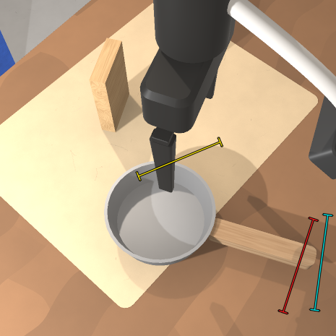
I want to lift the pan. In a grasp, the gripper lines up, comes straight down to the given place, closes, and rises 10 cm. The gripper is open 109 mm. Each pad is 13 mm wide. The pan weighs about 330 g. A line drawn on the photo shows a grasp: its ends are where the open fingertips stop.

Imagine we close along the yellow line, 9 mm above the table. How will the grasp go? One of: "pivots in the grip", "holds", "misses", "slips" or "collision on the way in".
collision on the way in
